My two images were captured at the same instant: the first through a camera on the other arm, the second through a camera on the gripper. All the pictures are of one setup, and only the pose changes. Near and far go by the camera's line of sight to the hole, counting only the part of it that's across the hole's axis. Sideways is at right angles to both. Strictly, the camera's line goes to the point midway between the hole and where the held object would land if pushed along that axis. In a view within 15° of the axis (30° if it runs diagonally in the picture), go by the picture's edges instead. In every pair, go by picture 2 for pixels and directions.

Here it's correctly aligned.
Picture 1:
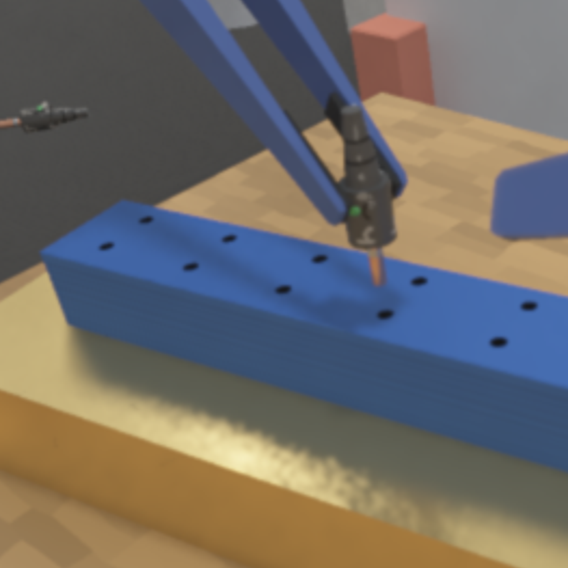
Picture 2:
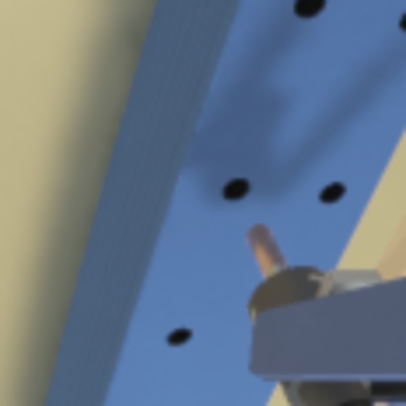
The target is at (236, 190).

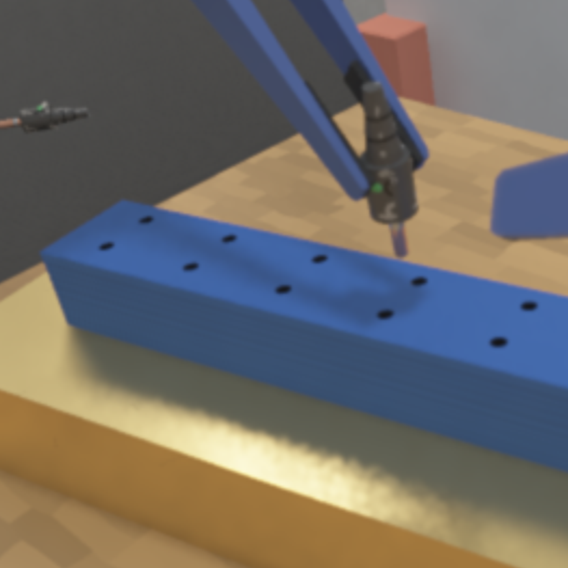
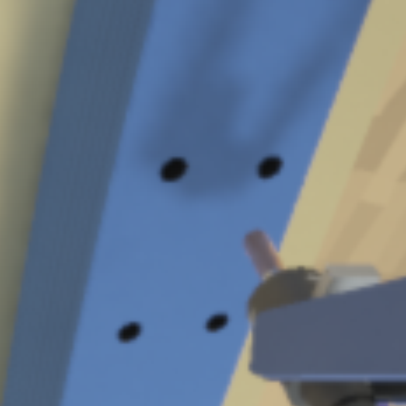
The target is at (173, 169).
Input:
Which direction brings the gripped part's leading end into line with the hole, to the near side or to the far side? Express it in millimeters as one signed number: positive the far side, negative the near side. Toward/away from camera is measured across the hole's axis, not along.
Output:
-7
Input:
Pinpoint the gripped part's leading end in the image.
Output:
(253, 238)
